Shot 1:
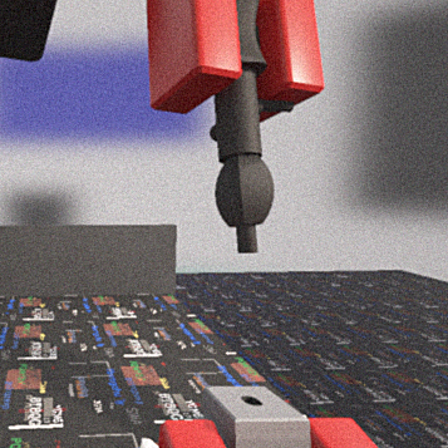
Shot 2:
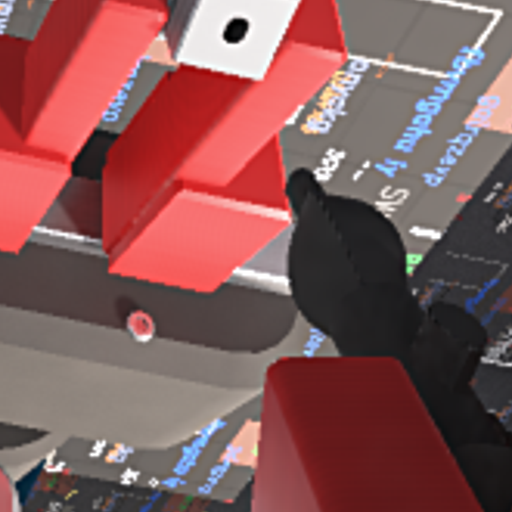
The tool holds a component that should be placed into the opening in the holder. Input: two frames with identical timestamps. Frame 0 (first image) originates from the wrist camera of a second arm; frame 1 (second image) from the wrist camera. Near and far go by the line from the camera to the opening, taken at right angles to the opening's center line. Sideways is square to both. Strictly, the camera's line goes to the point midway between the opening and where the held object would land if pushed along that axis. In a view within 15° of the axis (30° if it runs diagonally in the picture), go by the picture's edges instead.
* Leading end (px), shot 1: (247, 253)
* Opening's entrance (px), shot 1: (251, 400)
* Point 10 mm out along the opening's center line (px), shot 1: (250, 345)
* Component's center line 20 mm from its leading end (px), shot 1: (239, 150)
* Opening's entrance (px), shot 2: (235, 30)
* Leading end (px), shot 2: (299, 183)
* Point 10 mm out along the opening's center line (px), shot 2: (256, 79)
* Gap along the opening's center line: 27.0 mm
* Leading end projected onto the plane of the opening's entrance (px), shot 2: (235, 30)
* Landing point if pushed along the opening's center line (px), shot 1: (251, 400)
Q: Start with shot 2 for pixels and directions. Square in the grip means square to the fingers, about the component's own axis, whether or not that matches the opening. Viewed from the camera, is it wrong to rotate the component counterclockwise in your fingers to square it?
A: No
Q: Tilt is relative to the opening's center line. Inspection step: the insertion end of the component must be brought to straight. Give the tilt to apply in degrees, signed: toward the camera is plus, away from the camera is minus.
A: 5°
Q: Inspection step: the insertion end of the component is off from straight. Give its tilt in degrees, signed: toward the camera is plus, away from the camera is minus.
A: -5°
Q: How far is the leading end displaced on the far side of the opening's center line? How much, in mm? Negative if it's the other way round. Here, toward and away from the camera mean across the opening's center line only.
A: -0.1
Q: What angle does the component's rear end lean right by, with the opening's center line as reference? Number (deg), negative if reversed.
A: +5
